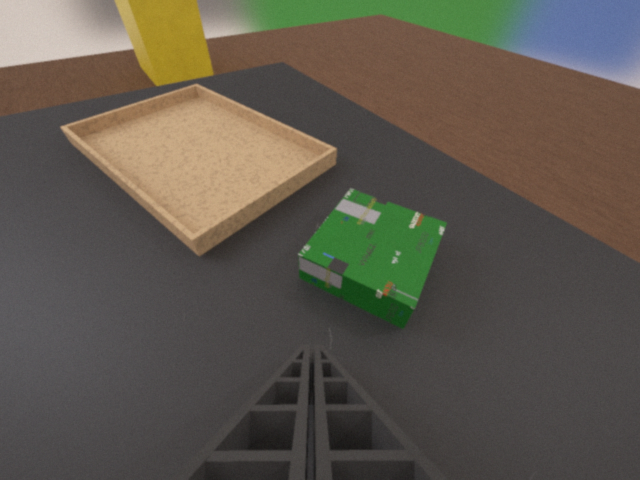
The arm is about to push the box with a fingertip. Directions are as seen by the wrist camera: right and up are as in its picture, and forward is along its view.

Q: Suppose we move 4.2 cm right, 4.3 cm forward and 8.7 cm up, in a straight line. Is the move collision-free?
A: No.

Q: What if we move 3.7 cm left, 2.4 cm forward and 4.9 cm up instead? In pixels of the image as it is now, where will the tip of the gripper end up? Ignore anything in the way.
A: (248, 258)

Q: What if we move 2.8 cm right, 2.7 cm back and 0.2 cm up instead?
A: (381, 386)

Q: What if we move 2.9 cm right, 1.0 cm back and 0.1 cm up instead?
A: (375, 368)
